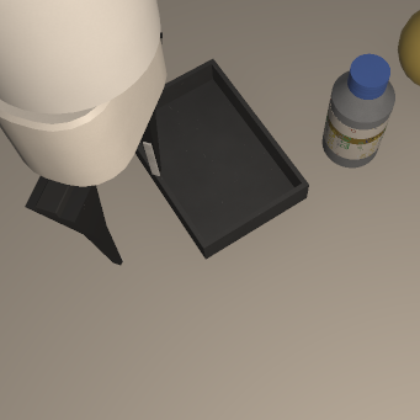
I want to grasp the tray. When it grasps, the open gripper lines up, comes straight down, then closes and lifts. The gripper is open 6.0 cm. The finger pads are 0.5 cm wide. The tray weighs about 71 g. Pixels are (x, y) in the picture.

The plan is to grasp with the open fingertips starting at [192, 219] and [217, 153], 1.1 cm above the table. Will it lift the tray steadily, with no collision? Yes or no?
No
